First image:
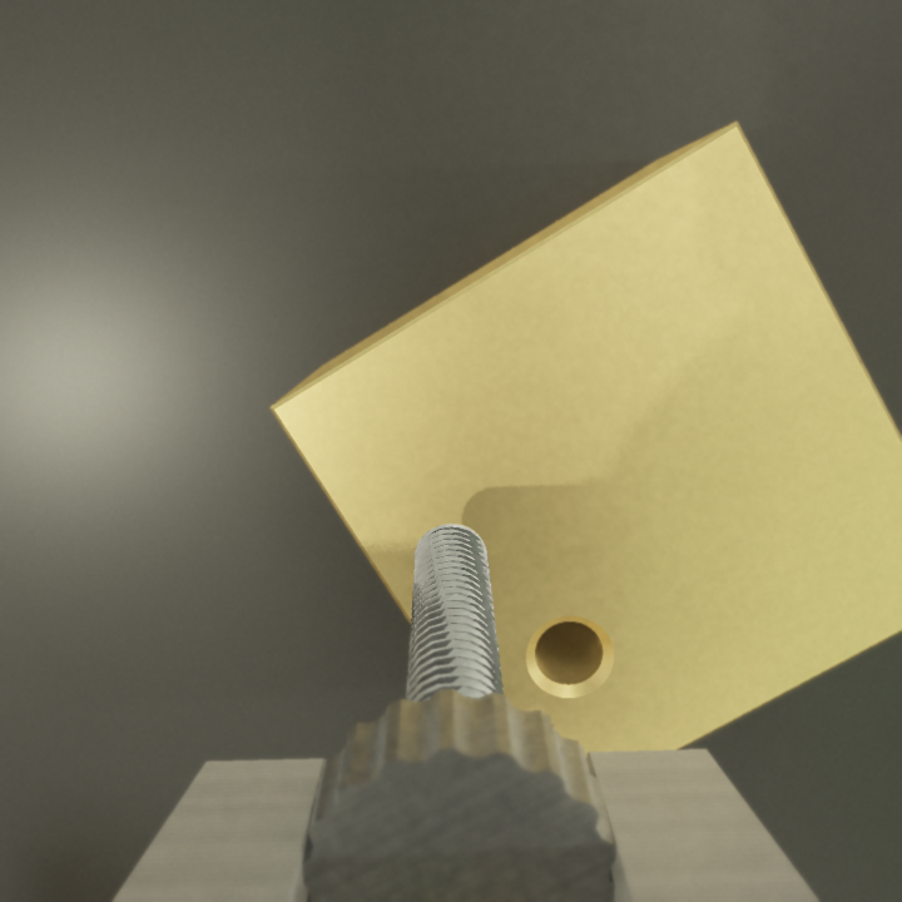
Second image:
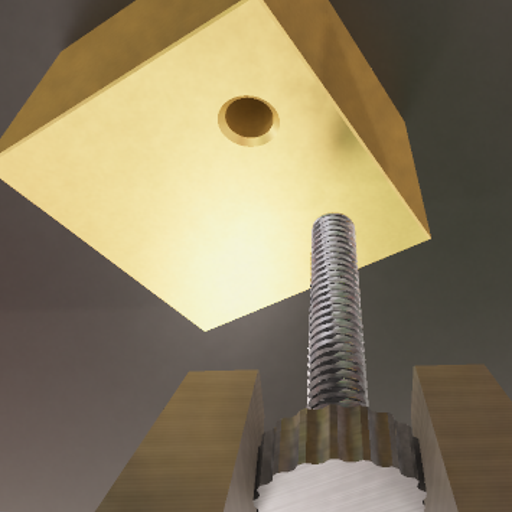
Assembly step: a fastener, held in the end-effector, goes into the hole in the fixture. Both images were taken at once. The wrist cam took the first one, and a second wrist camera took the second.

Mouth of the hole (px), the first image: (570, 657)
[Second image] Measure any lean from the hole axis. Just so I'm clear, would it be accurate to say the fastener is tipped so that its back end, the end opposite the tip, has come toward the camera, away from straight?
Yes
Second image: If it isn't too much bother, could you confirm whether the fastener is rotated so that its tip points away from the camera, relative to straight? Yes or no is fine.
Yes
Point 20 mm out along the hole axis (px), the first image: (602, 774)
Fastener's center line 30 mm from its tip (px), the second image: (338, 438)
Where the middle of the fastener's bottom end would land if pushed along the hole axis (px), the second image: (331, 190)
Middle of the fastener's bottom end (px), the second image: (333, 228)
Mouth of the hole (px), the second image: (248, 122)
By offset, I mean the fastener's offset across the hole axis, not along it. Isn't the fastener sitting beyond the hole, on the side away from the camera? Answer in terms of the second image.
Yes
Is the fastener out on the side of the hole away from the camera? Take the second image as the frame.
Yes
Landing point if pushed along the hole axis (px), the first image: (452, 528)
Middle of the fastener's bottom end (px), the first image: (451, 555)
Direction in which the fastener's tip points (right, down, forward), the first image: [-0.01, -0.31, 0.95]
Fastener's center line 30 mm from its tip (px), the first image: (457, 798)
